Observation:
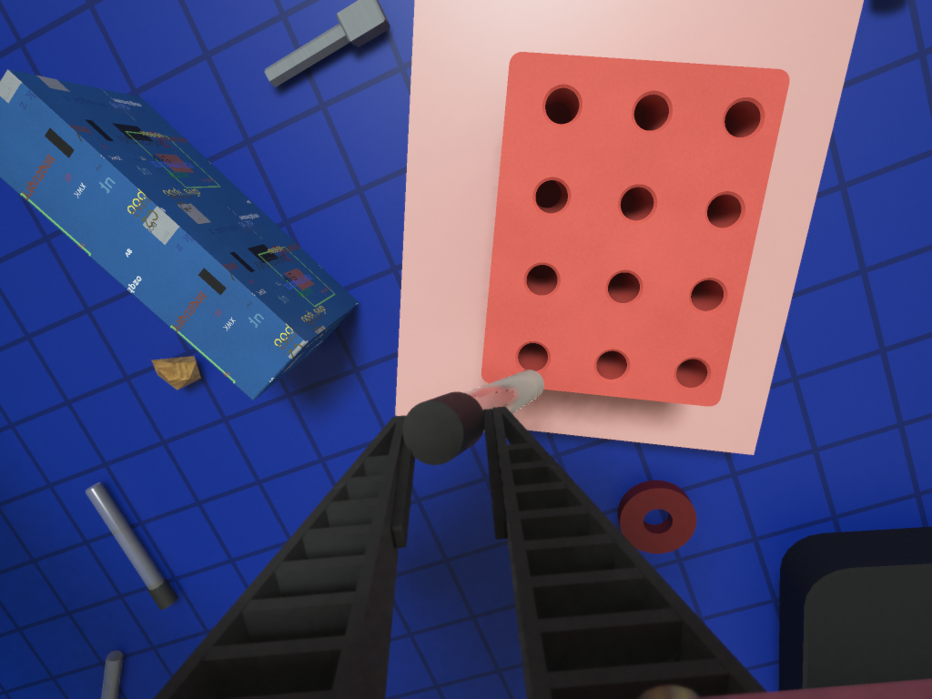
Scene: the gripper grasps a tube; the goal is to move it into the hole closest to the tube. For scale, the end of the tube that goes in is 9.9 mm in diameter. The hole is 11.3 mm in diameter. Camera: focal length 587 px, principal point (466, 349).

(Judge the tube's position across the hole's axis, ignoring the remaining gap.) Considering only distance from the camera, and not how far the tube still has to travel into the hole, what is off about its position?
It is too close to the camera
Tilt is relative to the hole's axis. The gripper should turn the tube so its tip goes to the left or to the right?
So the tip goes to the left.
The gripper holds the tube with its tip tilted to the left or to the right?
The tip is tilted to the right.
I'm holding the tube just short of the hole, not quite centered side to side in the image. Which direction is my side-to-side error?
Leftward.
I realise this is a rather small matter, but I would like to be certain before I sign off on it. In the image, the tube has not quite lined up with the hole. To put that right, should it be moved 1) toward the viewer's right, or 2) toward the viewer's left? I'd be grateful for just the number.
1
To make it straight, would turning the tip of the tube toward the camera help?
Yes
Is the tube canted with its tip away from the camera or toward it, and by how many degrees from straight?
Tip away from the camera, 14°
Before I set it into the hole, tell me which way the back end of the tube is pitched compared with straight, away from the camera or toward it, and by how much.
Toward the camera by 14°
